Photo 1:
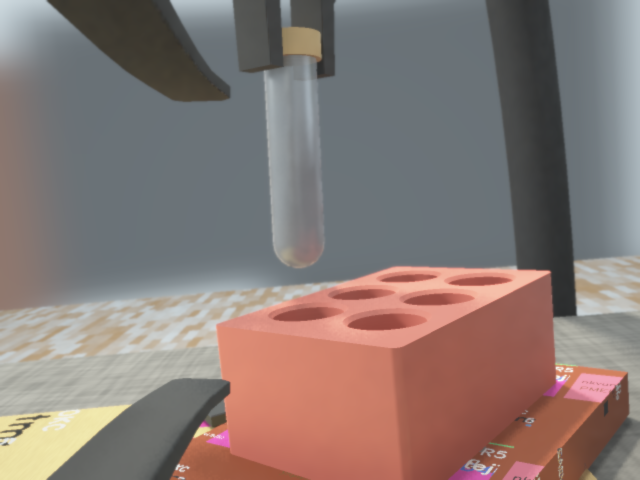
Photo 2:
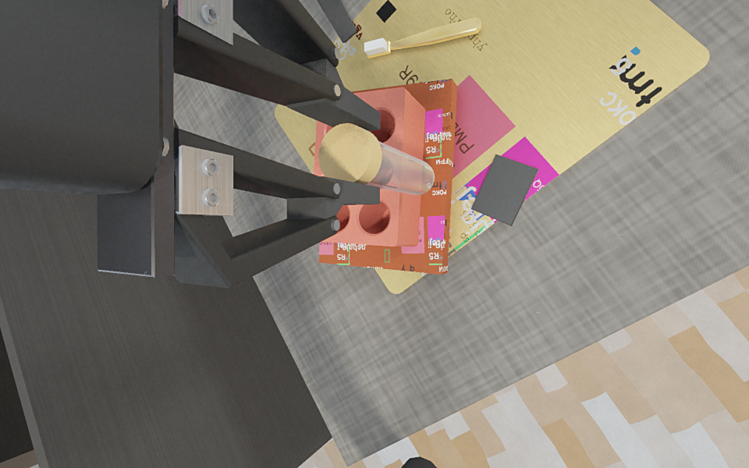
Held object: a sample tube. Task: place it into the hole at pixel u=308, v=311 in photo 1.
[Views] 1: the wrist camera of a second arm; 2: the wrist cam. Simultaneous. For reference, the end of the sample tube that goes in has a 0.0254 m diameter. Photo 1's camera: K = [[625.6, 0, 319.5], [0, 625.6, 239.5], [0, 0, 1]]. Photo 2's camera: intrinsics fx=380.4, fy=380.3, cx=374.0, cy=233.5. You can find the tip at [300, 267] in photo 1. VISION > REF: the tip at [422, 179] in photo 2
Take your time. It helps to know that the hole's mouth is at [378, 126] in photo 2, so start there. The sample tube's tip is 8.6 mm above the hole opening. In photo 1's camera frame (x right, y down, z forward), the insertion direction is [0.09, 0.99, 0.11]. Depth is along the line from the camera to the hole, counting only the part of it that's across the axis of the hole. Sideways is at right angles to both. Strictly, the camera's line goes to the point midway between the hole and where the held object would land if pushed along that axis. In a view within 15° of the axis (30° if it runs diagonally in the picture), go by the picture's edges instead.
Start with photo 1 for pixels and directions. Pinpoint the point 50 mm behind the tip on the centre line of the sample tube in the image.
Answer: [295, 166]
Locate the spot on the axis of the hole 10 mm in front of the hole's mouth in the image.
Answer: [305, 286]
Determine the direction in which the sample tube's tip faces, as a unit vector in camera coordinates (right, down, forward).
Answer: [0.05, 0.99, 0.09]
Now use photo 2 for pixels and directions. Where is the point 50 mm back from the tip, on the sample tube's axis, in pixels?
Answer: [395, 170]
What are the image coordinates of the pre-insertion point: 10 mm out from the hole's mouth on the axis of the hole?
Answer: [372, 122]
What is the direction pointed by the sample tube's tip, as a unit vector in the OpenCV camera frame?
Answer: [0.46, -0.02, 0.89]
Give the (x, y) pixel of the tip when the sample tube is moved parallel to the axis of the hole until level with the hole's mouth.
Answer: [426, 181]
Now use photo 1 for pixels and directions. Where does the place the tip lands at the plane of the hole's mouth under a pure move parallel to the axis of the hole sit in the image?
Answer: [301, 284]
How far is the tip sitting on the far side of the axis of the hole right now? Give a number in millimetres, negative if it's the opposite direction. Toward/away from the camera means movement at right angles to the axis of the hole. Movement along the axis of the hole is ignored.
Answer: +64
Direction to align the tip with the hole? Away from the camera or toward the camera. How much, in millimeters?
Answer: Toward, 64 mm
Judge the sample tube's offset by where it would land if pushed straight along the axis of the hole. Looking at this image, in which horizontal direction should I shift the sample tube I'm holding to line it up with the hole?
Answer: To the right.
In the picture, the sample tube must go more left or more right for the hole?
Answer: More right
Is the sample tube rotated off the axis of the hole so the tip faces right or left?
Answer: Left
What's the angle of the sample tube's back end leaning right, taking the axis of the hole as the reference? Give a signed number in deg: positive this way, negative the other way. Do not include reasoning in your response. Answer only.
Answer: +2.8
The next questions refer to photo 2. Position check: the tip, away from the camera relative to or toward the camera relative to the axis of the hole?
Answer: Toward
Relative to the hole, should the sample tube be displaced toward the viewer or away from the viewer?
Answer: Away from the viewer
